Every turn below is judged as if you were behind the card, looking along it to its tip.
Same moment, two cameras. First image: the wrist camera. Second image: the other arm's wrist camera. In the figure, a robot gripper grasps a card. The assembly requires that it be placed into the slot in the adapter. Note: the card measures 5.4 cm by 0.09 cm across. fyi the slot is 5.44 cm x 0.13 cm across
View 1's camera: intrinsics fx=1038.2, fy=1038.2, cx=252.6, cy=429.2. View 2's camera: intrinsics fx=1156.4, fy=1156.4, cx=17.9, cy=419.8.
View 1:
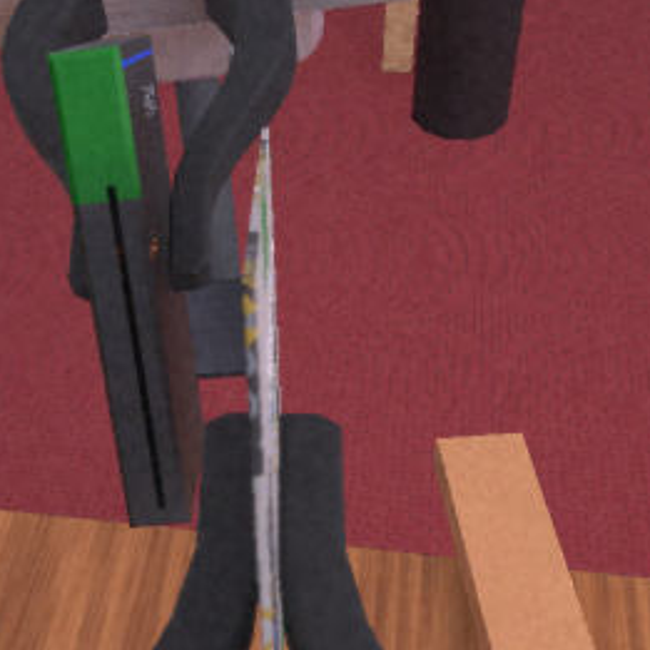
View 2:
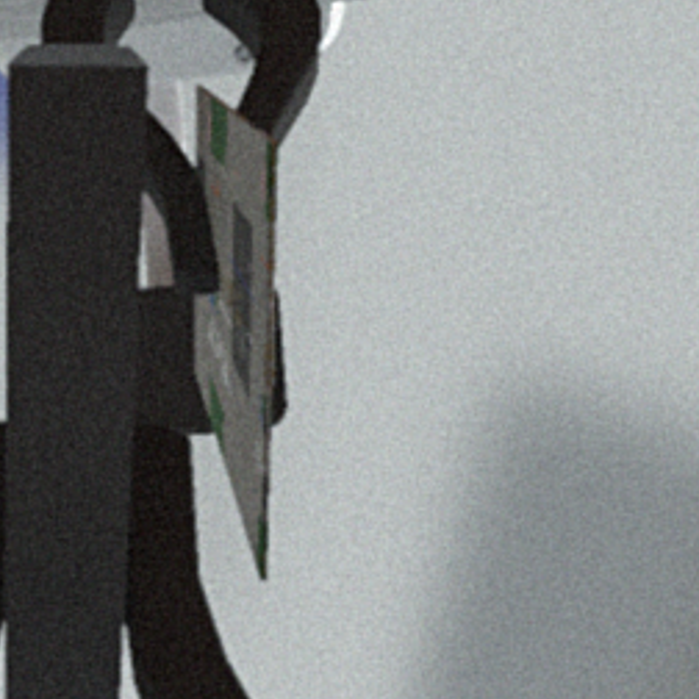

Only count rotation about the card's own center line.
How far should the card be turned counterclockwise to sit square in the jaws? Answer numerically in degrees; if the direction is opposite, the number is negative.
-3
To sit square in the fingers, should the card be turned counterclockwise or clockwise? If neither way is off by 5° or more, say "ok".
ok
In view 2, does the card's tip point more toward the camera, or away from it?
toward
